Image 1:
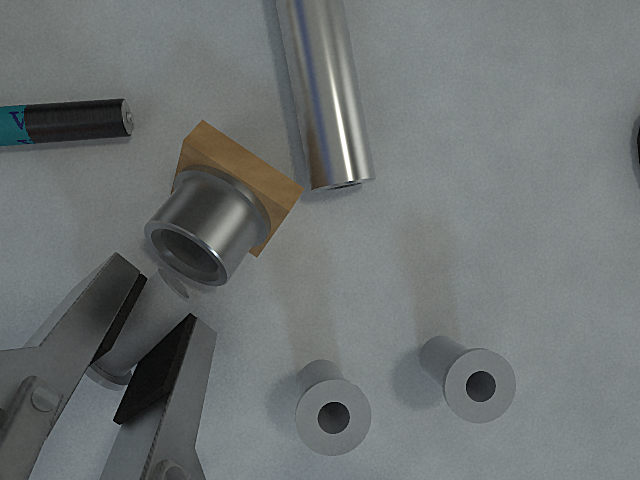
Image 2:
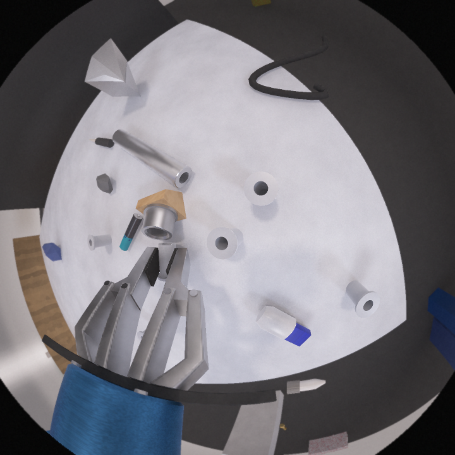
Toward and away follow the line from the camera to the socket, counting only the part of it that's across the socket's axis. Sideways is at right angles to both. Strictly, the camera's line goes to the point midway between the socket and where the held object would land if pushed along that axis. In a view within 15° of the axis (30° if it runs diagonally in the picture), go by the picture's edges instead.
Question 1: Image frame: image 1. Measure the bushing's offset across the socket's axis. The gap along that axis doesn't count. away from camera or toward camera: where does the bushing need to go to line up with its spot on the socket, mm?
toward camera, 10.8 mm
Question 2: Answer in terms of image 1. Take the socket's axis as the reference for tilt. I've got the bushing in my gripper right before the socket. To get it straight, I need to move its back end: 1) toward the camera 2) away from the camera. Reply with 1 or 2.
1
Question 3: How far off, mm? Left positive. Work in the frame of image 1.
-3.2 mm
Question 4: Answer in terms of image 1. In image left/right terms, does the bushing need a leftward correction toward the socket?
Yes
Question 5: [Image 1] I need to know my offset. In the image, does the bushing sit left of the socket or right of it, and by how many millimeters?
Right of it, 3.2 mm
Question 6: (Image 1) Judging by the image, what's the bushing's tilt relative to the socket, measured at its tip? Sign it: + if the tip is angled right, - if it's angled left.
10°
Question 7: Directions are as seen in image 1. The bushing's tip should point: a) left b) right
a
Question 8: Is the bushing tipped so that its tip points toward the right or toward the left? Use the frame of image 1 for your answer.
Its tip points toward the right.
